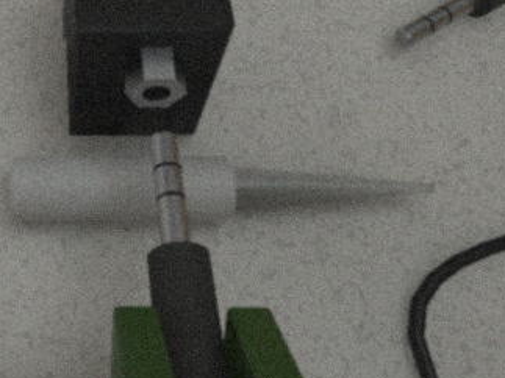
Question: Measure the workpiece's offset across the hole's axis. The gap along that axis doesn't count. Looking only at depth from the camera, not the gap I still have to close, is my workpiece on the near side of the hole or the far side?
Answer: It's on the far side.

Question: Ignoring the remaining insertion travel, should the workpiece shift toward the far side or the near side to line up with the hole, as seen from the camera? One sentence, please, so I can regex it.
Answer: It should shift toward the near side.

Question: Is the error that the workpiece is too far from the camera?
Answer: Yes

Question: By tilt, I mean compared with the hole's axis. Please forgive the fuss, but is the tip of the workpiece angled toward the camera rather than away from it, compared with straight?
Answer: No

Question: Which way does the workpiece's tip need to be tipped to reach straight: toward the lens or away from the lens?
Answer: Toward the lens, by 8°.

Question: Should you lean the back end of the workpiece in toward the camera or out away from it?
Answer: away
